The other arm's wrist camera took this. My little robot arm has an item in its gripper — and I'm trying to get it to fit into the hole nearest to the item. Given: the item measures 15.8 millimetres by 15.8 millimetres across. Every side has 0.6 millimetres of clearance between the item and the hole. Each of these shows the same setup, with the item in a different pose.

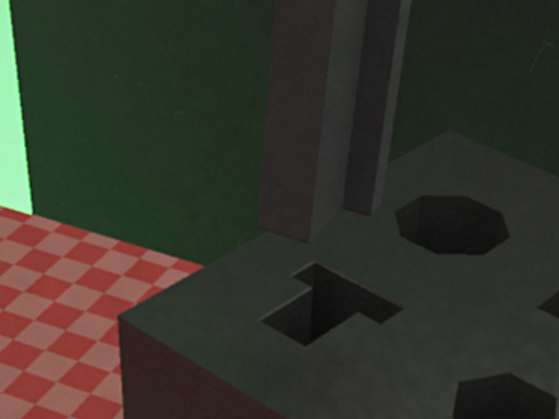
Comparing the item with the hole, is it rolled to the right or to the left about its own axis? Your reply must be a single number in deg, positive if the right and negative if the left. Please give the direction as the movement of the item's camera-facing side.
18

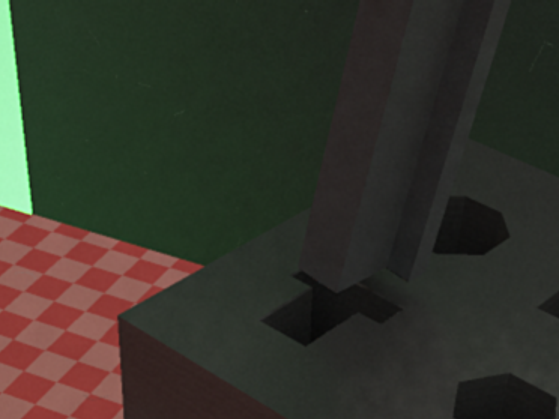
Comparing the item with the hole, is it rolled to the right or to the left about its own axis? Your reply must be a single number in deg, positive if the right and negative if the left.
0

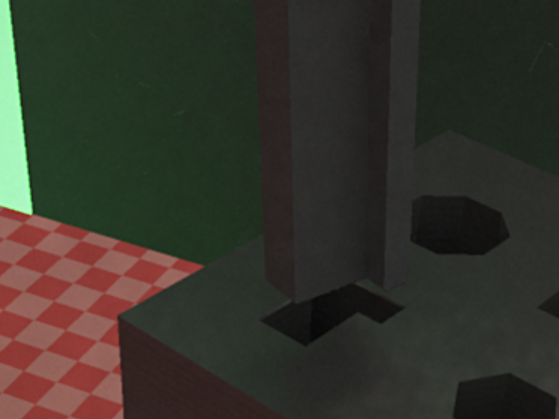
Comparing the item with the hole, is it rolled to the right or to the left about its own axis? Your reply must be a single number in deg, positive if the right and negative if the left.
-15

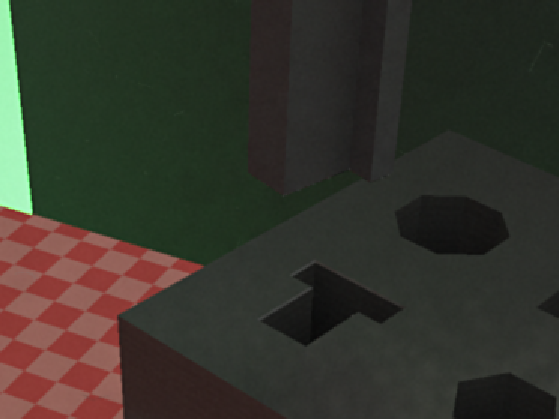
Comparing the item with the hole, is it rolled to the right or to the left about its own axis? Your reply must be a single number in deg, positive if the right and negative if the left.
-8

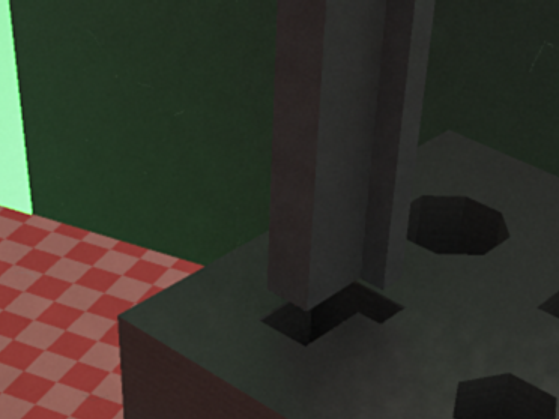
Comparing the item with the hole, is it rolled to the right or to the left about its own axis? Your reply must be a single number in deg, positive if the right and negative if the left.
0

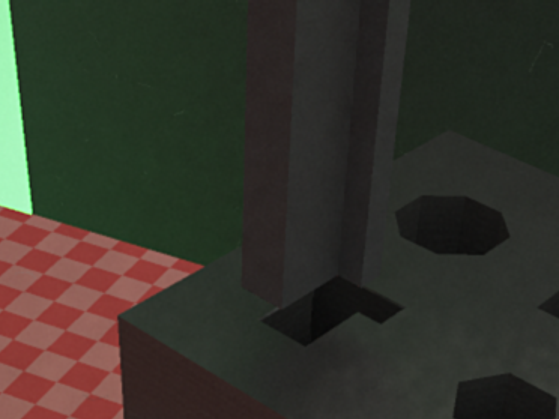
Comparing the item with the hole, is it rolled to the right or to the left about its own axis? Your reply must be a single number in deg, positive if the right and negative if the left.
0

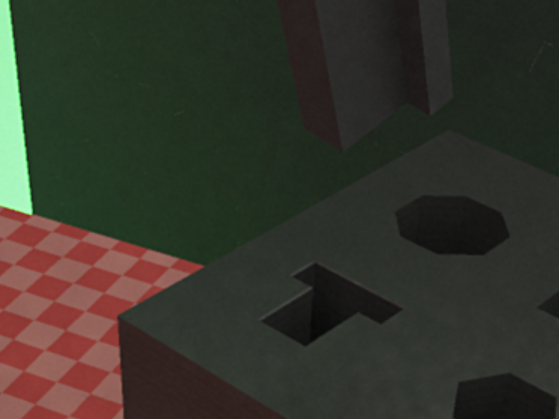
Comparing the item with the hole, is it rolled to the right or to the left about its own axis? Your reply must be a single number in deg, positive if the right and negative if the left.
-7

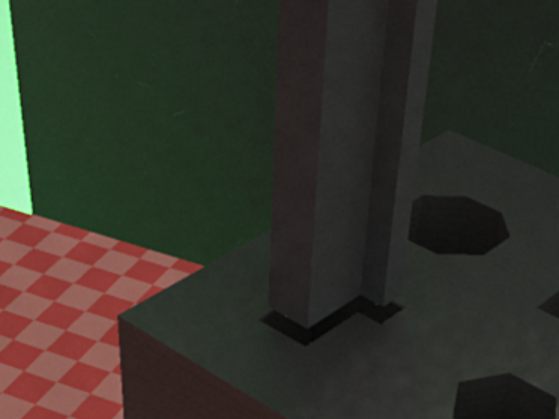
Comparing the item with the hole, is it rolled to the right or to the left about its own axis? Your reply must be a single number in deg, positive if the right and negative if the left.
0
